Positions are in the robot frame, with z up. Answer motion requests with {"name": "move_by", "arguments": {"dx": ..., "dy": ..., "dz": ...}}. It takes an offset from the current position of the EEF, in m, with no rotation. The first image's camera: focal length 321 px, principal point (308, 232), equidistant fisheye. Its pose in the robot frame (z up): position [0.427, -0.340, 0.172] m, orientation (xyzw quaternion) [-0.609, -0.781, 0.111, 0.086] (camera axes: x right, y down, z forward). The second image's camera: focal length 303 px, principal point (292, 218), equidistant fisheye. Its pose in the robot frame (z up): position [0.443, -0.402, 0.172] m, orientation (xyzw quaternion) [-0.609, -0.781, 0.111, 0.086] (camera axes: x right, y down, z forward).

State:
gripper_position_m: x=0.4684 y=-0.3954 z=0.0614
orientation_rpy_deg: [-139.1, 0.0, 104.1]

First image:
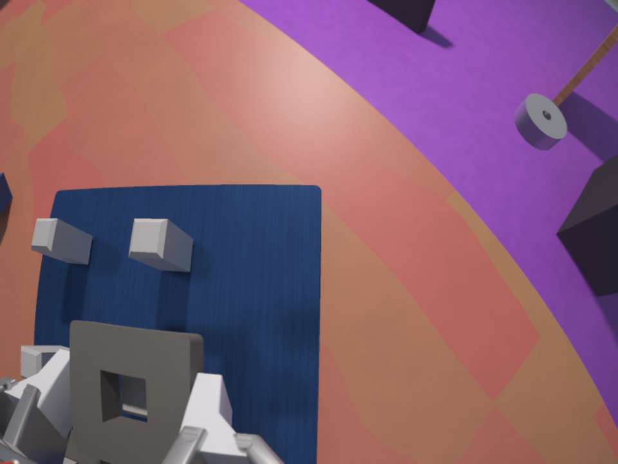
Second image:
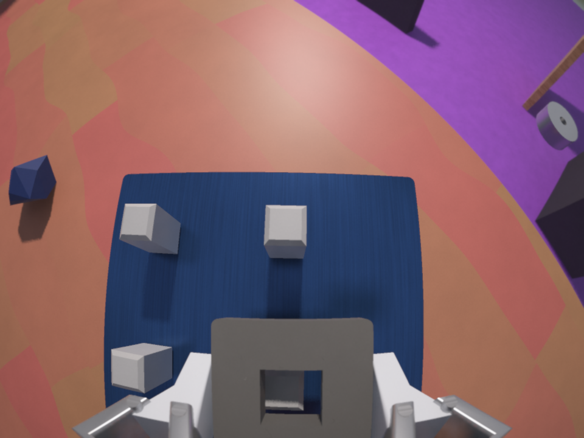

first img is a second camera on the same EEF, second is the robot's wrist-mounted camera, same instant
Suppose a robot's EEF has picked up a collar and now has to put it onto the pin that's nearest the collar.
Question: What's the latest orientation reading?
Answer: [-139.1, 0.0, 104.1]
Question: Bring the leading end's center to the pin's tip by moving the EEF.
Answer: {"name": "move_by", "arguments": {"dx": 0.0028, "dy": -0.0037, "dz": -0.0028}}
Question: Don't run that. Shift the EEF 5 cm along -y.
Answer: {"name": "move_by", "arguments": {"dx": 0.0000, "dy": -0.0500, "dz": 0.0000}}
